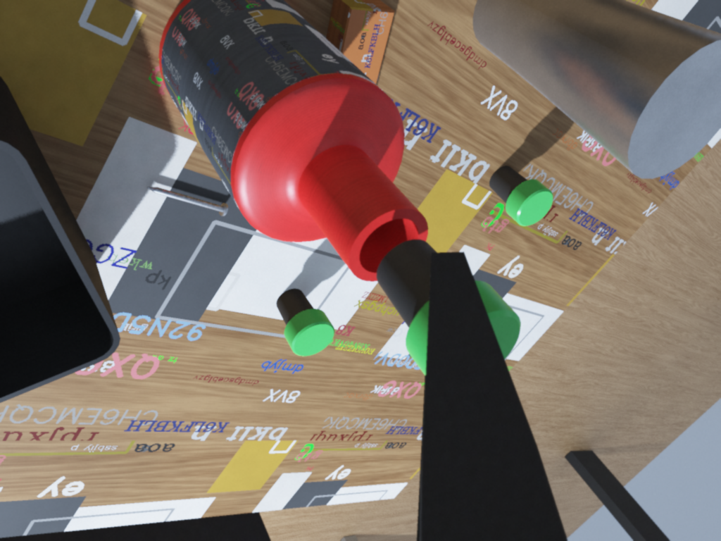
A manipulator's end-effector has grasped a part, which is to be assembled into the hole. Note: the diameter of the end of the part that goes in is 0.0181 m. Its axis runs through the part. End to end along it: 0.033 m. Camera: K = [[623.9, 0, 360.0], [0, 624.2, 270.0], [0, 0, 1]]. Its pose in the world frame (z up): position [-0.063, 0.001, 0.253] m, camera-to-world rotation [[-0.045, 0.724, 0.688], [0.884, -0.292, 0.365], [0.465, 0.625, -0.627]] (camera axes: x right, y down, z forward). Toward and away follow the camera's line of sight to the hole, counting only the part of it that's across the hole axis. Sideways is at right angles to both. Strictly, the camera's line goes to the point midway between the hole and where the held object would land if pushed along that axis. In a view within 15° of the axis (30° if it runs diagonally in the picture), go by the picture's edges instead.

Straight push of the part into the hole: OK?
Yes. It's lined up and straight, so slide it straight in.
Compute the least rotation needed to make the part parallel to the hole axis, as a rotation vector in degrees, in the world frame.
[0, 0, 0]
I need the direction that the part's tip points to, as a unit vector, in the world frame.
[0.00, 0.00, -1.00]
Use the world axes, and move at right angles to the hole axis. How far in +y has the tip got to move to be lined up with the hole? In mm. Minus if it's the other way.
0.1
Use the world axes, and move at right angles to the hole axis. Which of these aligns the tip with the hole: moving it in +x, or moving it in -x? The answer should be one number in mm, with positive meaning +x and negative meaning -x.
0.0
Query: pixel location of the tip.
[404, 264]
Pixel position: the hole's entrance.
[389, 246]
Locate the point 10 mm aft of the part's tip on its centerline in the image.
[424, 289]
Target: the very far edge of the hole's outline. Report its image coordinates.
[402, 262]
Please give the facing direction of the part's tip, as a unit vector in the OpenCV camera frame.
[-0.47, -0.62, 0.63]
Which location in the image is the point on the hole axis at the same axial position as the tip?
[404, 264]
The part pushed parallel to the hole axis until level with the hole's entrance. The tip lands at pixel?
[389, 246]
